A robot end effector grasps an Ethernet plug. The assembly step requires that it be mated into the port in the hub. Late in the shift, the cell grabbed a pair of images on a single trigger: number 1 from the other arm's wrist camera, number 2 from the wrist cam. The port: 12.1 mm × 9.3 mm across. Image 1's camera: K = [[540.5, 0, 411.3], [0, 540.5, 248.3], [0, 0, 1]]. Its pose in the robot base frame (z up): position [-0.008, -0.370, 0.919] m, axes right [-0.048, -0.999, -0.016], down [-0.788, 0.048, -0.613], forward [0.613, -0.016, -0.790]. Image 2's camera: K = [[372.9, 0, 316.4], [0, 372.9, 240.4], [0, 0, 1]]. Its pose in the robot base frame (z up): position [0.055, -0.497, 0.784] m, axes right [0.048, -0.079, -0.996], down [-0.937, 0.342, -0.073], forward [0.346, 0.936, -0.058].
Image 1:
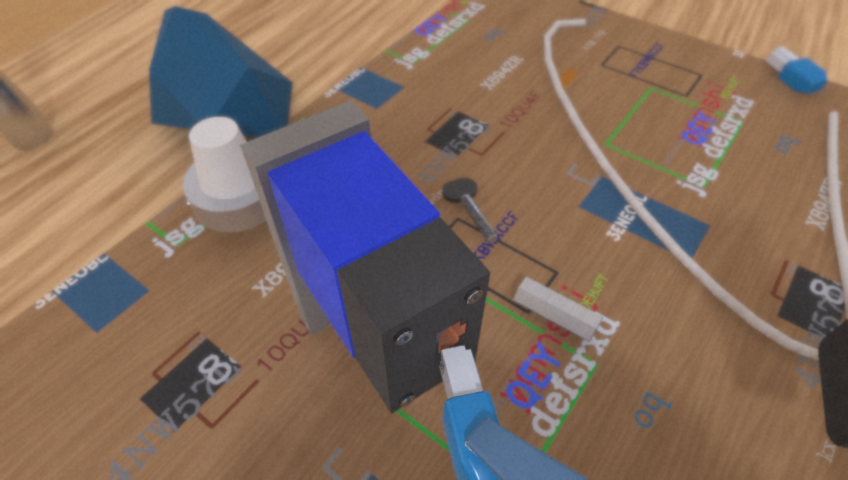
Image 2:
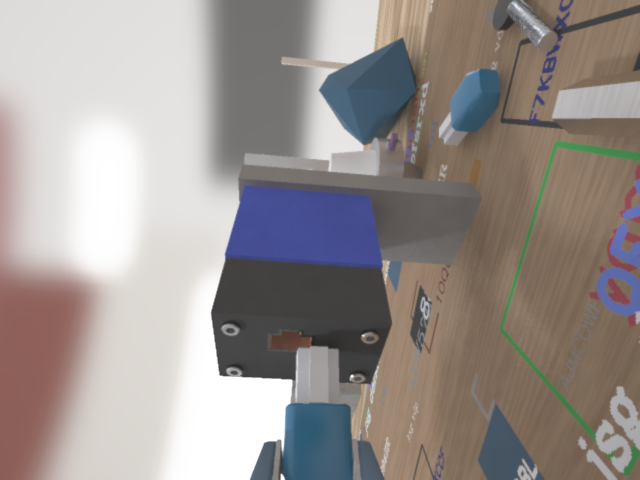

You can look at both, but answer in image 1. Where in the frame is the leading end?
(451, 355)
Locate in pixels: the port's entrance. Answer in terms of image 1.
(449, 337)
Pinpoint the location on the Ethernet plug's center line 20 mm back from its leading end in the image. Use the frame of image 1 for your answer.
(469, 422)
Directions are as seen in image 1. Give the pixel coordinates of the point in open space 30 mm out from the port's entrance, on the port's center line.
(517, 425)
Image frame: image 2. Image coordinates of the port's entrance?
(290, 343)
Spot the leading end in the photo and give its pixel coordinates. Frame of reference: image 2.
(317, 350)
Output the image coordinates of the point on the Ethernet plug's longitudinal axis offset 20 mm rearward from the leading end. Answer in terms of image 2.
(316, 425)
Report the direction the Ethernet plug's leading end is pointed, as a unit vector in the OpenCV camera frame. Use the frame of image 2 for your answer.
[0.00, -0.87, 0.49]
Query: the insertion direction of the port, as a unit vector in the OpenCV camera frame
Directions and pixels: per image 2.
[0.00, -0.64, 0.77]
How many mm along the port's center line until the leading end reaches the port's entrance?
1.9 mm
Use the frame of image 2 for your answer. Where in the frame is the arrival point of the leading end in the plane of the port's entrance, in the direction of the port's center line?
(317, 345)
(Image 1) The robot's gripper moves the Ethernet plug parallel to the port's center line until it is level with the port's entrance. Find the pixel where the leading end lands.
(447, 350)
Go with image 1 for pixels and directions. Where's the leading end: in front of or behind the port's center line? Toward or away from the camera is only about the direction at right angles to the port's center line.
behind
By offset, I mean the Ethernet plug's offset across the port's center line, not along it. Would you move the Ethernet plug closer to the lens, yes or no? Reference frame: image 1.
Yes
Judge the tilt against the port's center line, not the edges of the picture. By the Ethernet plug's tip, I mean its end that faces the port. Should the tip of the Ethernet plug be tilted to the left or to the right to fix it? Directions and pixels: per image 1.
The tip should be tilted to the left.
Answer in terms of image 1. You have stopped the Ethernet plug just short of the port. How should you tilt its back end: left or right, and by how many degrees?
Right, 21°
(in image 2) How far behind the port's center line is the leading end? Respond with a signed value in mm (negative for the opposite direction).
0.5
